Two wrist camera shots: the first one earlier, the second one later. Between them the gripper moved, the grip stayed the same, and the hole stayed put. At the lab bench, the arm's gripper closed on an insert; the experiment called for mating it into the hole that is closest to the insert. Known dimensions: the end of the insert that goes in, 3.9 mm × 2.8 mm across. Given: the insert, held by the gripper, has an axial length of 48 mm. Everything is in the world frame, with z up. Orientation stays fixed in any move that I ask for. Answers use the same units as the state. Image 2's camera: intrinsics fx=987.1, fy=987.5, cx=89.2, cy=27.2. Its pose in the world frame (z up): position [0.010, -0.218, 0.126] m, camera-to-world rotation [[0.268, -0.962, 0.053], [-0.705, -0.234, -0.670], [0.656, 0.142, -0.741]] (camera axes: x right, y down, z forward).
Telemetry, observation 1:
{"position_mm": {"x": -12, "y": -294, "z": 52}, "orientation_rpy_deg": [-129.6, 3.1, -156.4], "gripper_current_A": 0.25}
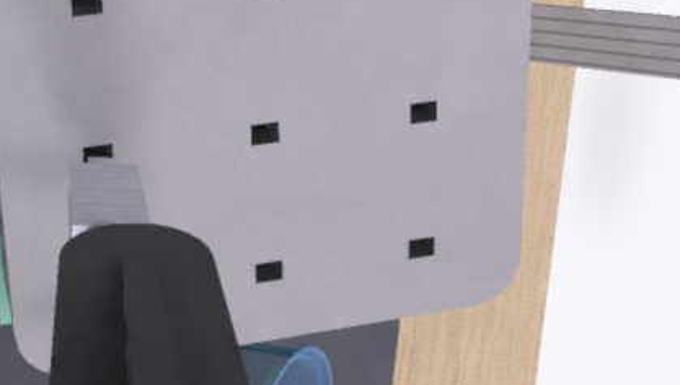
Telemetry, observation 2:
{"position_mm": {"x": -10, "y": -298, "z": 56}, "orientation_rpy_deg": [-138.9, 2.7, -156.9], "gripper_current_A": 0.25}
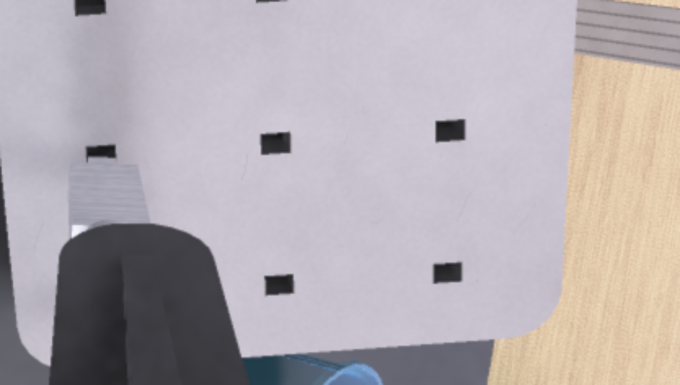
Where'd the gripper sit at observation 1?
{"x": -12, "y": -294, "z": 52}

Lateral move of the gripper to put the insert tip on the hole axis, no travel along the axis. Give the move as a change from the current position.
{"x": 0, "y": 0, "z": 0}
